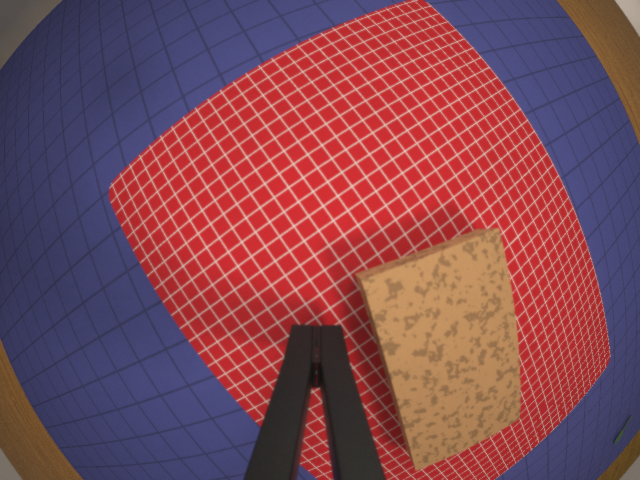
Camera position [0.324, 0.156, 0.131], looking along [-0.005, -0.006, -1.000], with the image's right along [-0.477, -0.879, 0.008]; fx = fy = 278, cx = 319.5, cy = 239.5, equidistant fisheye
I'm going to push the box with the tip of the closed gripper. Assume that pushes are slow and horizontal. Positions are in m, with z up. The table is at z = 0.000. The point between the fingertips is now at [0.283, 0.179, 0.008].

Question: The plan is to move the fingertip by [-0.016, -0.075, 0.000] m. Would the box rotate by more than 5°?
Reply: Yes.
